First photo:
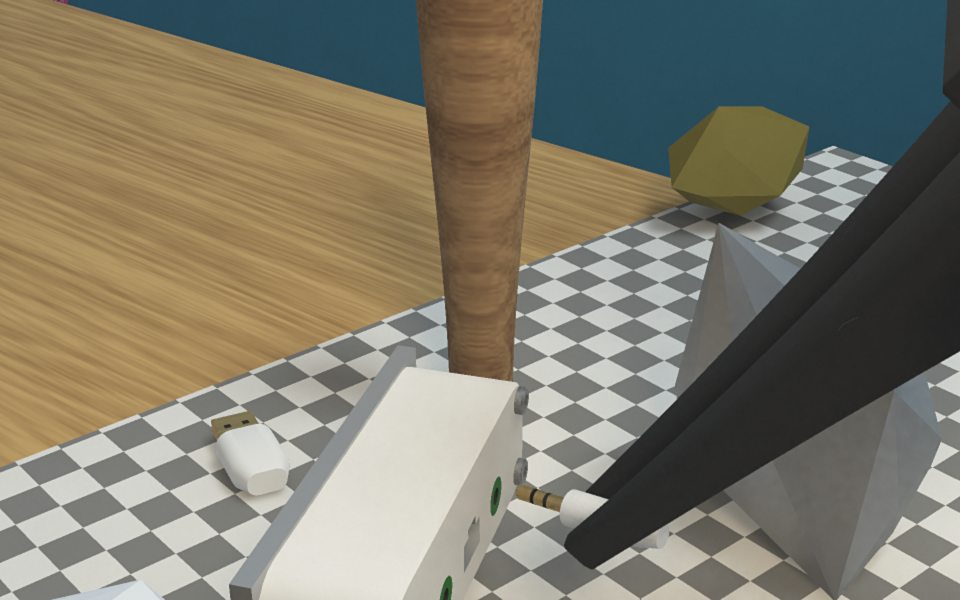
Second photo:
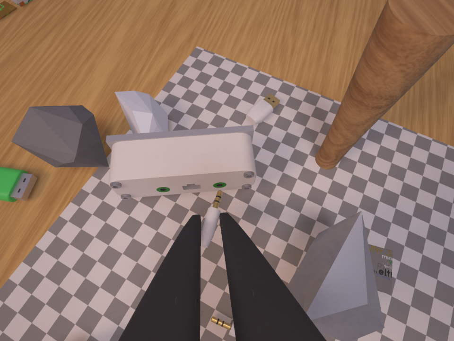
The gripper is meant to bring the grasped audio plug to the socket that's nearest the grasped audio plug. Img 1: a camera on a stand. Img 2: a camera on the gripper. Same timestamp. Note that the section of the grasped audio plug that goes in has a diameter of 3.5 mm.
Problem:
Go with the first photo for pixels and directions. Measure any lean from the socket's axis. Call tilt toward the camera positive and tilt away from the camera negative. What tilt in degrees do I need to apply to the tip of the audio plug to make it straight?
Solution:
+20°

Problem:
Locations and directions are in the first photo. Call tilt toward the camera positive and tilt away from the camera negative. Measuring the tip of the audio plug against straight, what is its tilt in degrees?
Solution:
-20°

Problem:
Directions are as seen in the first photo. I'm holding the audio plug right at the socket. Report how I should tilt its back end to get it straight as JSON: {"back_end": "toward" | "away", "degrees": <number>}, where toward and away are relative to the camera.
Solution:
{"back_end": "away", "degrees": 20}

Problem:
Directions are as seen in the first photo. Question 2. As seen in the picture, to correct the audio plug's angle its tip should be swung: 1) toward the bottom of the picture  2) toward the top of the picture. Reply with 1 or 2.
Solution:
1

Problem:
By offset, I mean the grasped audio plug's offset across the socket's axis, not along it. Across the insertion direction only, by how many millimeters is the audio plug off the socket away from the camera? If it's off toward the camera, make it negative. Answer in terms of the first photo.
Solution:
-1.4 mm

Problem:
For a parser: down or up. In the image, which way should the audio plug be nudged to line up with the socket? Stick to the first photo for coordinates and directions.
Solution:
down

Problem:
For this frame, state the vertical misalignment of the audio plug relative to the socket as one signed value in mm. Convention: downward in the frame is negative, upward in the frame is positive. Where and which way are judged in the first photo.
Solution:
+1.9 mm

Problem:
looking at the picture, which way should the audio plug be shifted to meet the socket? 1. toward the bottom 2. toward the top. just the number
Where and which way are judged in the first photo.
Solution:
1
